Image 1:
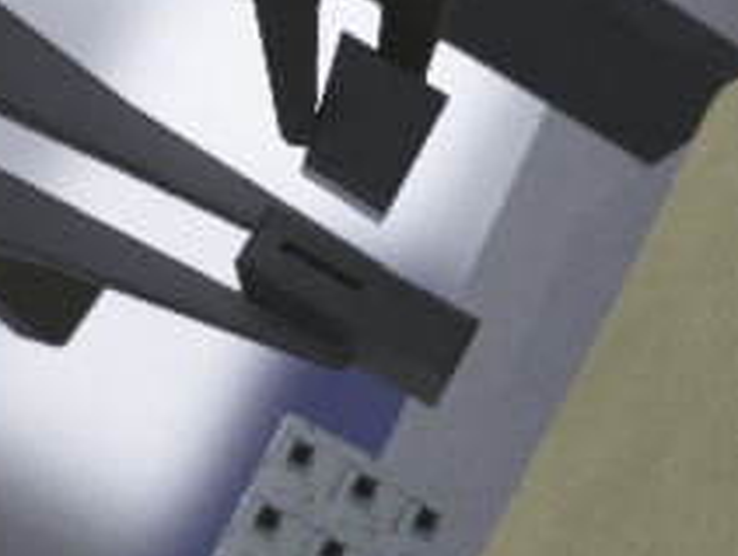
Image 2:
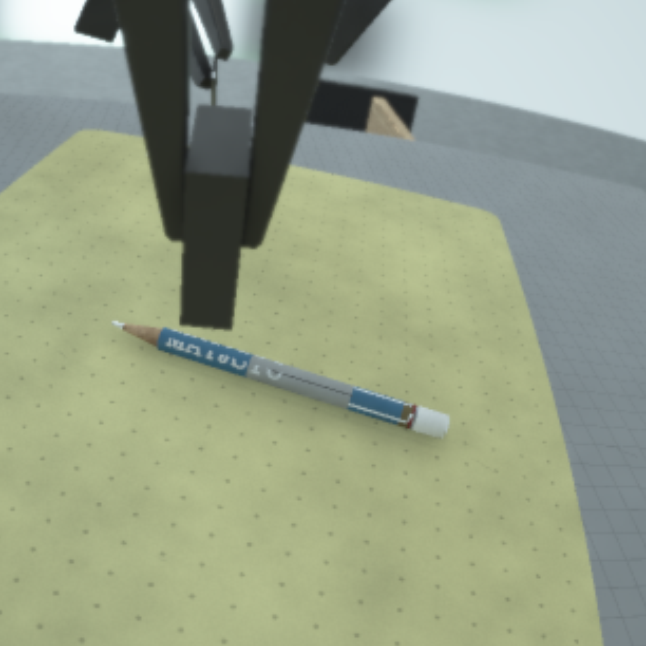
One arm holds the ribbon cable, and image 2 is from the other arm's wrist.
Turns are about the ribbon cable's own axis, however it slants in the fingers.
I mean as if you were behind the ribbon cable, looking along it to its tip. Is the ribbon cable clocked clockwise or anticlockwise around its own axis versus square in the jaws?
Clockwise

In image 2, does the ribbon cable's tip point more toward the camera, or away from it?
Toward

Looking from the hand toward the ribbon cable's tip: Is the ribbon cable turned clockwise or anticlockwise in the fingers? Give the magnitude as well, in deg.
Clockwise, 27°

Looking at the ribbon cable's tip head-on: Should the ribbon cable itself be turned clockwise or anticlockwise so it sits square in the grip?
Clockwise

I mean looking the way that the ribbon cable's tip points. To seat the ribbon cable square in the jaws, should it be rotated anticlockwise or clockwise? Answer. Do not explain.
Anticlockwise
